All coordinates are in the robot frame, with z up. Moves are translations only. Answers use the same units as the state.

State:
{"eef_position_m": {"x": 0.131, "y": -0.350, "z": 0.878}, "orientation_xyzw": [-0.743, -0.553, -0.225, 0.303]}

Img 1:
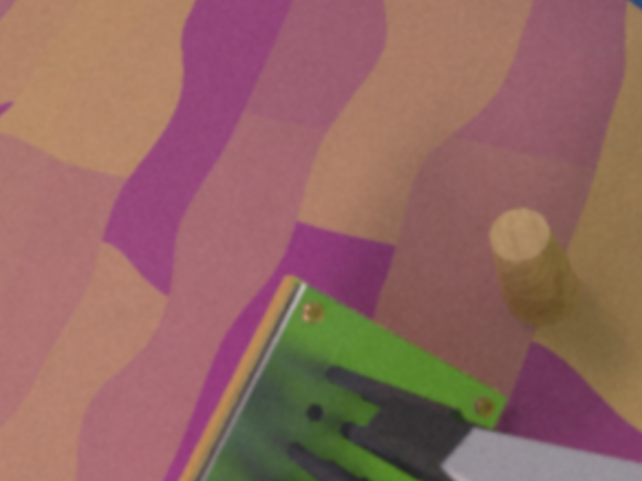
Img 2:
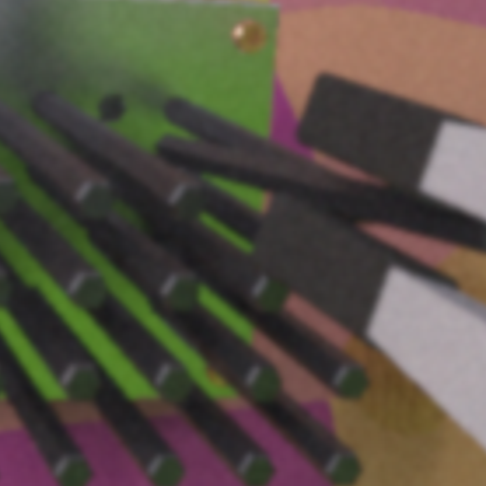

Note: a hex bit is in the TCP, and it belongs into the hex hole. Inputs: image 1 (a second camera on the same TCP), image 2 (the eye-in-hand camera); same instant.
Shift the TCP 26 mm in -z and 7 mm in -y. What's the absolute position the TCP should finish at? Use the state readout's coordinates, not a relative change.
{"x": 0.131, "y": -0.357, "z": 0.852}
